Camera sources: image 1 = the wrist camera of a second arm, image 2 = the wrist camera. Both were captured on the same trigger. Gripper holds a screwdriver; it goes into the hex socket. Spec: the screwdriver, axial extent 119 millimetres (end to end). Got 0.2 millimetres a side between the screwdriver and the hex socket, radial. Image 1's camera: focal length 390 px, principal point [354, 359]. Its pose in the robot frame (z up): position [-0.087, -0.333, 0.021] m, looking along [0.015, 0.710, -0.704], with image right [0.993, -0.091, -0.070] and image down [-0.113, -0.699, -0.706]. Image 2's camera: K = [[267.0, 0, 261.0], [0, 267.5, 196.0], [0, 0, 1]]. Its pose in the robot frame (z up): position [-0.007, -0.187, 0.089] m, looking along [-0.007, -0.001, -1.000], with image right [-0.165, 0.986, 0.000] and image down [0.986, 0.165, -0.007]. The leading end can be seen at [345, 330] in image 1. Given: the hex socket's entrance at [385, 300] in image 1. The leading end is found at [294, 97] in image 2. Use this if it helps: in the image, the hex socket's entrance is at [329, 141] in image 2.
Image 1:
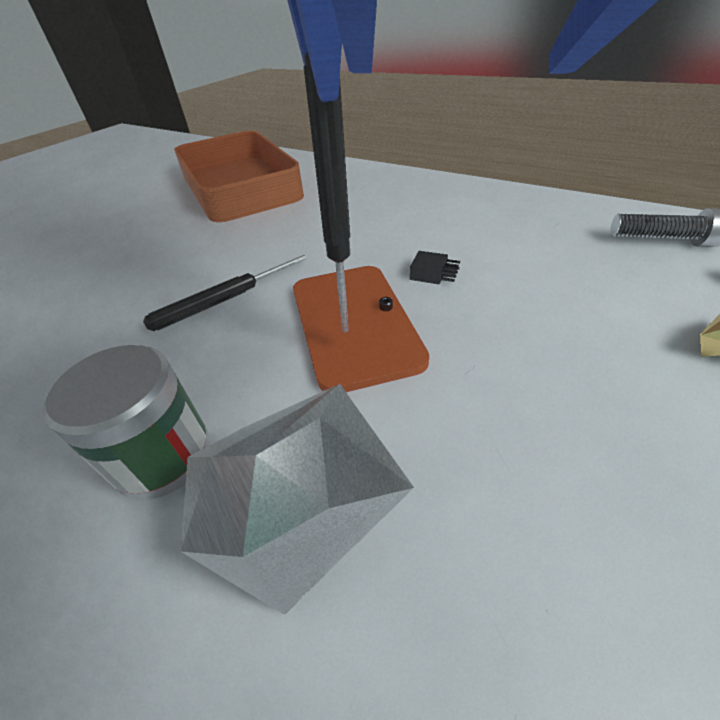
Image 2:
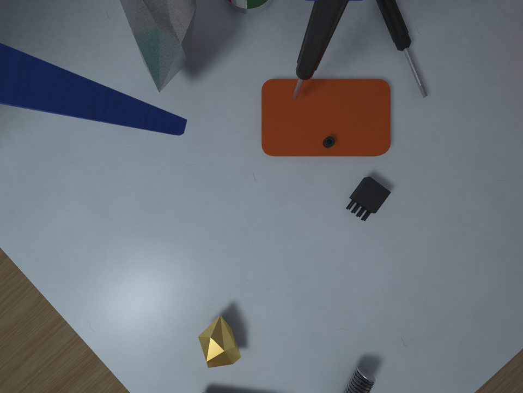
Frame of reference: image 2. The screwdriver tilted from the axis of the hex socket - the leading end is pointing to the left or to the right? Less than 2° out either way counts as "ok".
ok
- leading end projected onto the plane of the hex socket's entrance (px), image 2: [293, 101]
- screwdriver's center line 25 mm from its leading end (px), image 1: [342, 291]
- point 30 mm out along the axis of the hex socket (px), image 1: [385, 256]
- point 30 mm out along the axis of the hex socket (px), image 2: [340, 132]
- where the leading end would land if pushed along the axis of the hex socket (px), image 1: [346, 341]
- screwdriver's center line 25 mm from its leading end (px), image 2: [299, 84]
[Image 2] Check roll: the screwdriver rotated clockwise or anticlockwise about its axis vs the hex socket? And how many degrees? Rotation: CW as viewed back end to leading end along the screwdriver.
Can't tell exactly from this view: probably between 35° clockwise and 14° anticlockwise. I'd look again from closer, or from another side.
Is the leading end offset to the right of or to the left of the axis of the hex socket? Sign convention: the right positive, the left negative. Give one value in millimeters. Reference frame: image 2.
-28.6
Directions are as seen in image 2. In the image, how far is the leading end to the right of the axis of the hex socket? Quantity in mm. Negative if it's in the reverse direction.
-28.6
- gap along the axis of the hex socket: 8.0 mm
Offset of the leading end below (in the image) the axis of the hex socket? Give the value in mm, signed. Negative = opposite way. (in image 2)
-31.6
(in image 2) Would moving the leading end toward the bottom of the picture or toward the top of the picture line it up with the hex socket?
down
